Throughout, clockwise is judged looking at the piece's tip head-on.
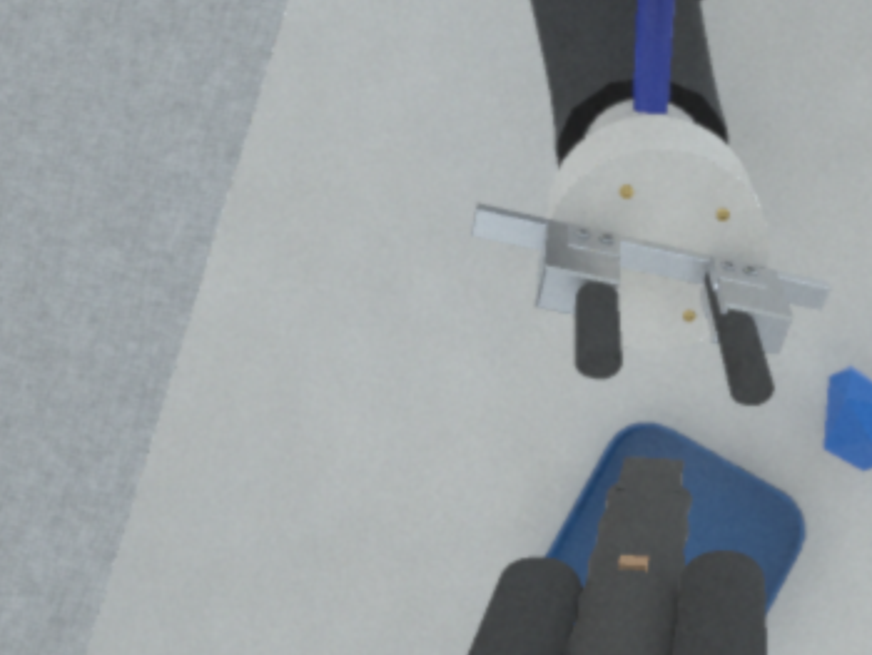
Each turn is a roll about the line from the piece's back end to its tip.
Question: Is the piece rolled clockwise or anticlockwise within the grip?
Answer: Anticlockwise

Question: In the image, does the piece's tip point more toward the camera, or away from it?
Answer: Away
